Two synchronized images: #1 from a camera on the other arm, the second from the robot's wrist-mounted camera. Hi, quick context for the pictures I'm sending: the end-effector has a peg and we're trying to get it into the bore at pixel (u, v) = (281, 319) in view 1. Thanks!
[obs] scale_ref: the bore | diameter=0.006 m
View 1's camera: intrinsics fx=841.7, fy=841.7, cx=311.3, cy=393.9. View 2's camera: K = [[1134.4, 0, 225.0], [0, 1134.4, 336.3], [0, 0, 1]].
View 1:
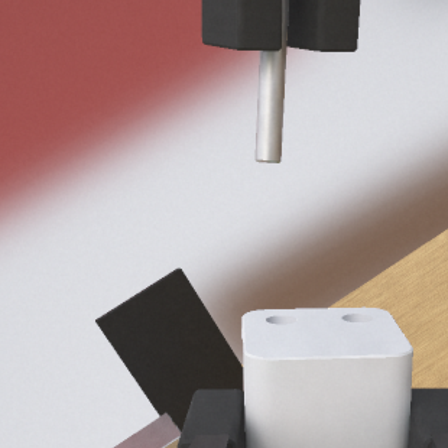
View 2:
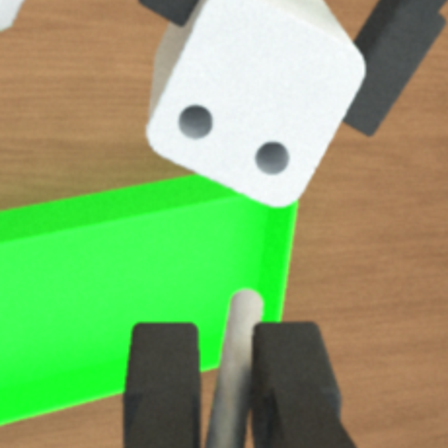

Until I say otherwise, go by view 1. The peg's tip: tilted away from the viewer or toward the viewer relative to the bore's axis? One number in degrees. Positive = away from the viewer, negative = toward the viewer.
-7.8
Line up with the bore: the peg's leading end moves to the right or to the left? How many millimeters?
Right, 2.2 mm
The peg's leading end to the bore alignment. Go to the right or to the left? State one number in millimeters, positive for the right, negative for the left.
2.2
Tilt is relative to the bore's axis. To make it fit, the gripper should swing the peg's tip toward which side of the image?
Right
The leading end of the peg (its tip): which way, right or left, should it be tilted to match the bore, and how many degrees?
Right, 3.6°
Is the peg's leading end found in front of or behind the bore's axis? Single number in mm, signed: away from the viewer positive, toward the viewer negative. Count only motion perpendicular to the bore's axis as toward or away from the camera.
15.5
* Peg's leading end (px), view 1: (268, 162)
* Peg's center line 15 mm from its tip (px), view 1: (271, 79)
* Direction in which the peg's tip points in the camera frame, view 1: [-0.06, 0.97, 0.23]
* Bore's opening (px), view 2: (272, 158)
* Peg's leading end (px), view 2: (246, 302)
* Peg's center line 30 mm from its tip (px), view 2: (229, 414)
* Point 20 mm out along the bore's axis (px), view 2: (281, 196)
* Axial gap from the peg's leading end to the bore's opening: 26.8 mm
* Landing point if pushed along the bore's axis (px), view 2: (238, 240)
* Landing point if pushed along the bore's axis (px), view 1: (270, 298)
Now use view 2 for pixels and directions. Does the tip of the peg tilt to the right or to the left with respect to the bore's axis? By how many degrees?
Right, 7.7 degrees
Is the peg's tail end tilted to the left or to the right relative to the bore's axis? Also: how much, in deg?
Left, 7.7 degrees
